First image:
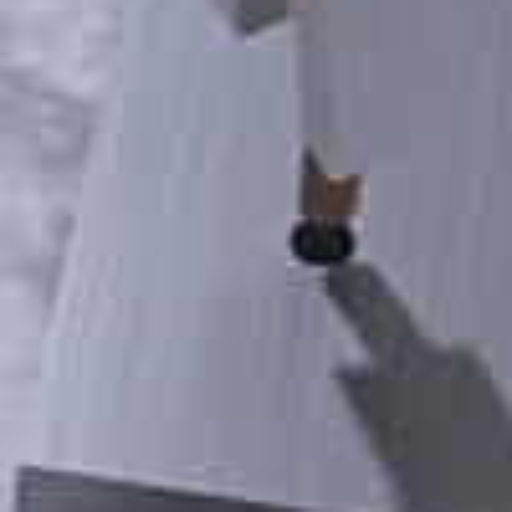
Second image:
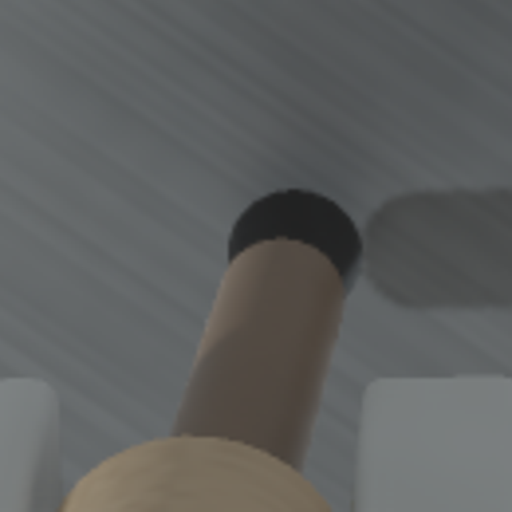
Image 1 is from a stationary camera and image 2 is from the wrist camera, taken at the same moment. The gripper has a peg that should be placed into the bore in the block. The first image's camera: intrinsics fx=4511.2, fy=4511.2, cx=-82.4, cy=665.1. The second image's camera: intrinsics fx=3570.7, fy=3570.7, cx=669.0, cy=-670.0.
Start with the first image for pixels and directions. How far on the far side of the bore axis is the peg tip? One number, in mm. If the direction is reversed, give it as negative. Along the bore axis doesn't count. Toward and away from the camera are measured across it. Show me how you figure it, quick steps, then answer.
The first image: tip at (327, 203), bore at (322, 241)
The second image: tip at (282, 299), bore at (295, 254)
Let g be the gap along the axis, d the offset away from the first image's camera, and s the offset to the right in the first image
s ≈ 0.0 mm
In the first image it looks 3.4 mm out along the axis: 0.66 g + 0.75 d = 3.4
In the second image it looks 0.0 mm across the axis (right is positive): -0.96 d + 0.28 s = 0.0
Solving: g = 5.2 mm, d = 0.0 mm
Answer: 0.0
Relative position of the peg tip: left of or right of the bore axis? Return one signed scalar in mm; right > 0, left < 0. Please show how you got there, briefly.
Tip at (327, 203), bore at (322, 241)
Gap along the axis ≈ 5.2 mm
Pushed straight in, it lands at (322, 241)
Its miss has a component of 0.5 px right
Scale that way ≈ 10.94 px/mm
Offset = 0.5 / 10.94 = 0.0 mm
Answer: 0.0
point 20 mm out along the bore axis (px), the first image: (340, 91)
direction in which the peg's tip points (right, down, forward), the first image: [-0.01, 0.58, 0.81]
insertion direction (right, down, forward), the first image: [-0.01, 0.58, 0.81]
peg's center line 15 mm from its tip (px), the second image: (237, 449)
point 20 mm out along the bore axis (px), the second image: (237, 448)
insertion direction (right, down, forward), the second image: [0.01, -0.13, 0.99]
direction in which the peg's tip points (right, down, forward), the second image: [0.01, -0.13, 0.99]
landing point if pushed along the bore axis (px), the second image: (295, 253)
